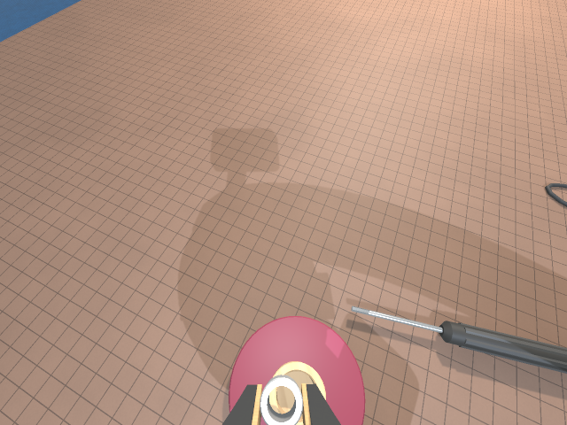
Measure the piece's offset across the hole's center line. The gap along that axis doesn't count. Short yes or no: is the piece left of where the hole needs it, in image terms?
Yes
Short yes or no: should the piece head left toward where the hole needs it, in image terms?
No
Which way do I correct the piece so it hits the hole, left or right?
right
